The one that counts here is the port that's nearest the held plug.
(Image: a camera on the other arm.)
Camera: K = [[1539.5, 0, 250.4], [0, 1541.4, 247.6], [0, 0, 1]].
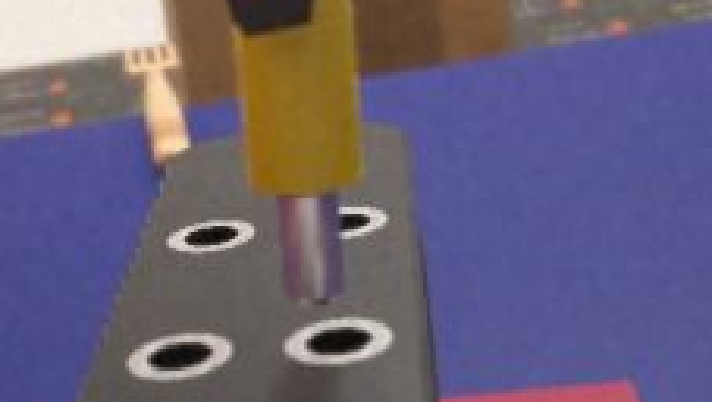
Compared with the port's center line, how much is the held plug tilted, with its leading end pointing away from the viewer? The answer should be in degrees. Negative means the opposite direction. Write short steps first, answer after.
Leading end at (315,298)
20 mm back along its center line: (297,80)
If it were straight, that would be at (287,84)
The difference has a component of 4.4 px away from the viewer
At about 2.85 px/mm, that's 4.4 / 2.85 = 1.5 mm
Its back end leans asin(1.5 / 20) = 4° that way, so its leading end points toward the viewer
Answer: -4
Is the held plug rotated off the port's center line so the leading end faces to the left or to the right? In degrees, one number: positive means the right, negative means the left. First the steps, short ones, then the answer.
Leading end at (315,298)
20 mm back along its center line: (297,80)
If it were straight, that would be at (287,84)
The difference has a component of 10.5 px to the right
At about 11.58 px/mm, that's 10.5 / 11.58 = 0.9 mm
Its back end leans asin(0.9 / 20) = 3° that way, so its leading end points to the left
Answer: -3
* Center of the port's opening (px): (338,341)
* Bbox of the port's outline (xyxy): [305, 327, 372, 356]
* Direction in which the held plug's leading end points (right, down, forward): [0.09, 0.96, 0.27]
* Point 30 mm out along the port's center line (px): (298,19)
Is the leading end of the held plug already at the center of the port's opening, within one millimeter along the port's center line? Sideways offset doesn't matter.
No
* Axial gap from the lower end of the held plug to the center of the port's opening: 4.5 mm
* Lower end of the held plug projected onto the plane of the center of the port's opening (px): (320,343)
